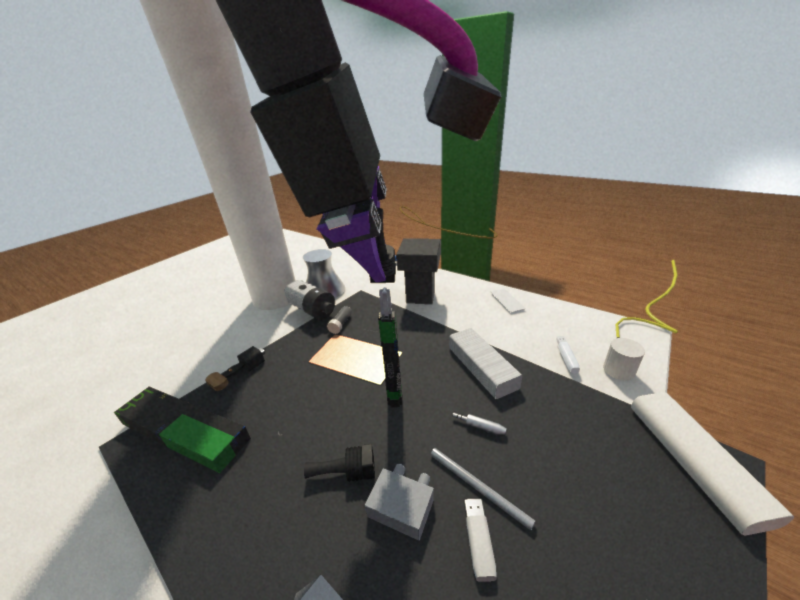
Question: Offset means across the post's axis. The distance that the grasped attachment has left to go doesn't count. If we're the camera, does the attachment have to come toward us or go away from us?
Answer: toward us

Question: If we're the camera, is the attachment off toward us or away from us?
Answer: away from us

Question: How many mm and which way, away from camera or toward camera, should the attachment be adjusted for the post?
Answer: 3.6 mm toward the camera.

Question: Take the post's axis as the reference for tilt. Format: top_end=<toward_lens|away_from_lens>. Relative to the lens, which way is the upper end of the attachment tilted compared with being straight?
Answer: top_end=toward_lens

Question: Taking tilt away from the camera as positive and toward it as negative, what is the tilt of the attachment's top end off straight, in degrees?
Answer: -7°

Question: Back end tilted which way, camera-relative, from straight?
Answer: Toward the camera.
